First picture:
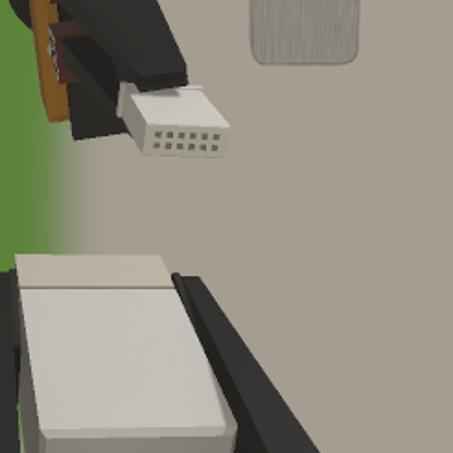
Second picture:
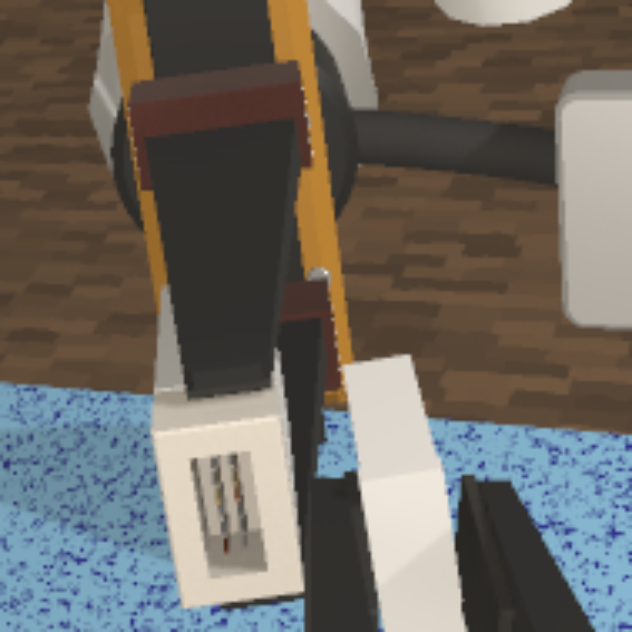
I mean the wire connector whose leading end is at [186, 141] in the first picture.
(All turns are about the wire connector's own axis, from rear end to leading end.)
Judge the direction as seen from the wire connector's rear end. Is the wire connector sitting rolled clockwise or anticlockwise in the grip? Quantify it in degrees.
Anticlockwise, 12°
